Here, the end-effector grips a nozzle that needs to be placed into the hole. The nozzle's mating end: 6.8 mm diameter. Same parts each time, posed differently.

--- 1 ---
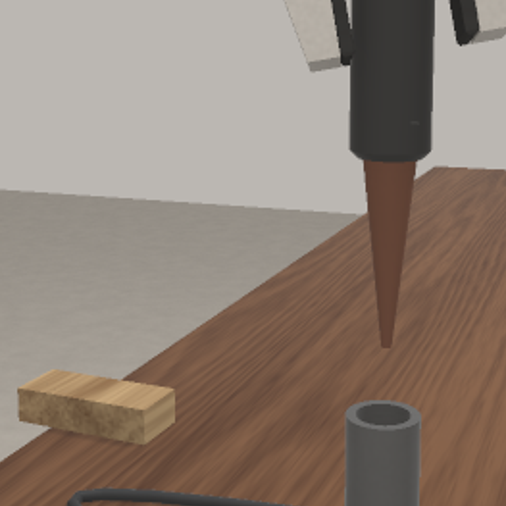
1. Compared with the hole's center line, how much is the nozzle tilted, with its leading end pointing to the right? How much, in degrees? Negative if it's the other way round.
-0.3
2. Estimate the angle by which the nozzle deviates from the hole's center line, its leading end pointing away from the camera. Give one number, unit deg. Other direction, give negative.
0.1
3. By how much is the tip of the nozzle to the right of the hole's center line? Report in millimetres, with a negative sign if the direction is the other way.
0.3
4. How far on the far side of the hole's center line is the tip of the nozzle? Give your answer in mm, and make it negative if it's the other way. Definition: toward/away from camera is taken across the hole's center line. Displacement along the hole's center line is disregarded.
-3.0
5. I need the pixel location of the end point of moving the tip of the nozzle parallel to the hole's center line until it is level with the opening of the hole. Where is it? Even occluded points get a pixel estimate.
(385, 423)

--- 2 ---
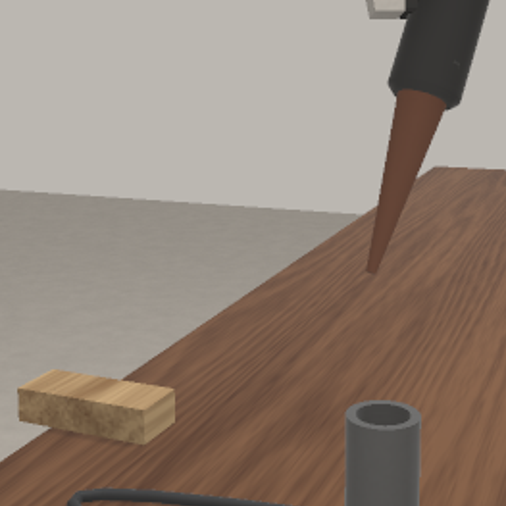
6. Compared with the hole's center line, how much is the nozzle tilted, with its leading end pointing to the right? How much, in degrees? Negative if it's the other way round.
-15.4
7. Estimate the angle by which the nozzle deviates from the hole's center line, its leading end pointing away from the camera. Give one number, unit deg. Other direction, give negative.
-21.6
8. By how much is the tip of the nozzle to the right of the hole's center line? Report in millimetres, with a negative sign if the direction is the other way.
-1.9
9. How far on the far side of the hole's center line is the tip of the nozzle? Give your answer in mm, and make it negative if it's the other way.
-0.2
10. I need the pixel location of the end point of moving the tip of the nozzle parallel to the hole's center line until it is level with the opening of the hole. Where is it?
(369, 414)

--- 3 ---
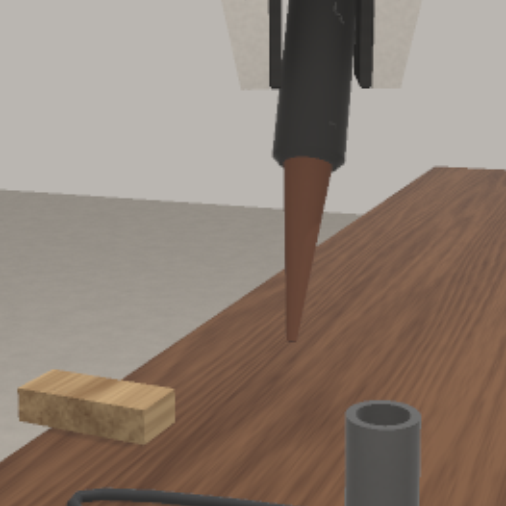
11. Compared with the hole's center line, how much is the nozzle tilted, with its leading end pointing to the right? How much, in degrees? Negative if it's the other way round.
-4.0
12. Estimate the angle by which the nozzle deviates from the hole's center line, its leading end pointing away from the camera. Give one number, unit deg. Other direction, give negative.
-27.4
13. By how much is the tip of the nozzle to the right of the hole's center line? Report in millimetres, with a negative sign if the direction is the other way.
-12.2
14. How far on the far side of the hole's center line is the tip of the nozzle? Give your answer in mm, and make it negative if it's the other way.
-1.1
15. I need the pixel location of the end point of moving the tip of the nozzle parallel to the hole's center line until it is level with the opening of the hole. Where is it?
(291, 415)

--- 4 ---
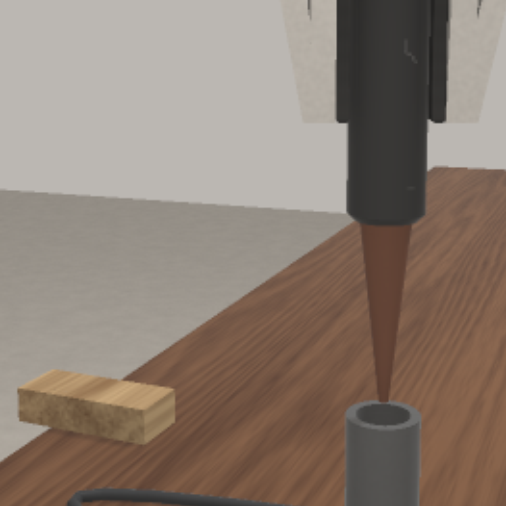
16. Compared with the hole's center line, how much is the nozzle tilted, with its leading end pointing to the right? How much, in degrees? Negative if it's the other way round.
0.0
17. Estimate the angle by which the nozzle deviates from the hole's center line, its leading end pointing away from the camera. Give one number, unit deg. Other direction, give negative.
0.0
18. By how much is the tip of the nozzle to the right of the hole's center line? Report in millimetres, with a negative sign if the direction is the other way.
0.0
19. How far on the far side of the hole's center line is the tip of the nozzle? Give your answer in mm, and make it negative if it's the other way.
0.0
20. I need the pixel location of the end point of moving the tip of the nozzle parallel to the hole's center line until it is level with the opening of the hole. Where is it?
(383, 414)

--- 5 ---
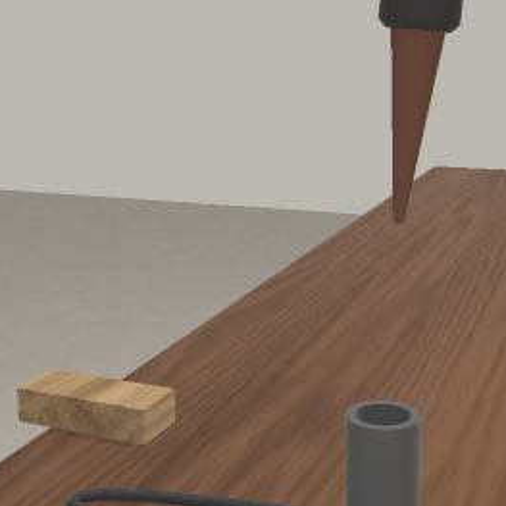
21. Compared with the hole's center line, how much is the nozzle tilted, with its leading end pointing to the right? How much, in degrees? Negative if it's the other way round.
-4.8
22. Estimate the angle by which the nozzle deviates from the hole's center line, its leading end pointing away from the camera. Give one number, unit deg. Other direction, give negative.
-0.6
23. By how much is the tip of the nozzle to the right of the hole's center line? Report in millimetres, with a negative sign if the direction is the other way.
1.6
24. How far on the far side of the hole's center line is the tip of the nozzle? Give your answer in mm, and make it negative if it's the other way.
-1.4
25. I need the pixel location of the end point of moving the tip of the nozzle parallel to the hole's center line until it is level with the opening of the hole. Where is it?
(395, 419)

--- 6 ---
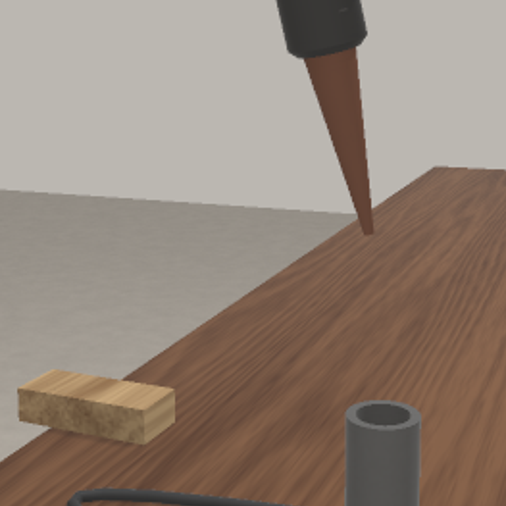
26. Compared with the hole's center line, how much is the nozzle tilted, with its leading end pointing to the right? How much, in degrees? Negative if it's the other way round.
12.3
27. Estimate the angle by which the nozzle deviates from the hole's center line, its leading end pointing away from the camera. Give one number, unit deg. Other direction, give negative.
6.0
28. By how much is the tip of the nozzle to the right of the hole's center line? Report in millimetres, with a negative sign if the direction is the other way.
-2.2
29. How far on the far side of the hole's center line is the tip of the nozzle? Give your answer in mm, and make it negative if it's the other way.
0.6
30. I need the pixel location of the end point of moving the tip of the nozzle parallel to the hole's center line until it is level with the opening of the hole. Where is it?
(366, 412)
